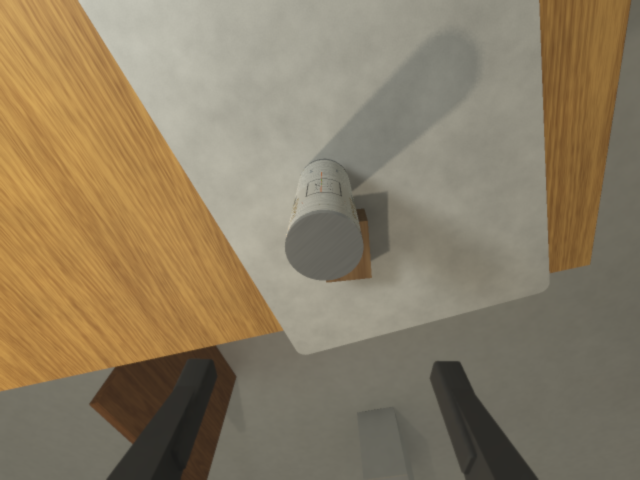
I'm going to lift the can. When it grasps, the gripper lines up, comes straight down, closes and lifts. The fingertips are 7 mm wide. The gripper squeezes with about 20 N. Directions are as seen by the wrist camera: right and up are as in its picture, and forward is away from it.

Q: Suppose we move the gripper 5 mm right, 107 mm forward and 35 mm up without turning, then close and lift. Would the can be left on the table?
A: No.

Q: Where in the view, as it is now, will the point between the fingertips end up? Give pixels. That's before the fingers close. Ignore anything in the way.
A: [328, 252]

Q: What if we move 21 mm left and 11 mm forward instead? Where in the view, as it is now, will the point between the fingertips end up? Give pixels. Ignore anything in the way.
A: [268, 356]

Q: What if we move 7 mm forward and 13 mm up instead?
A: [322, 324]

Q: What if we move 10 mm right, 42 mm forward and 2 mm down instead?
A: [342, 336]

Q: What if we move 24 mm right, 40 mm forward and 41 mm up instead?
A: [374, 246]

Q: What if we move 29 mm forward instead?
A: [322, 340]

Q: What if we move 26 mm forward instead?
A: [322, 343]

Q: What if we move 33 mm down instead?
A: [323, 465]
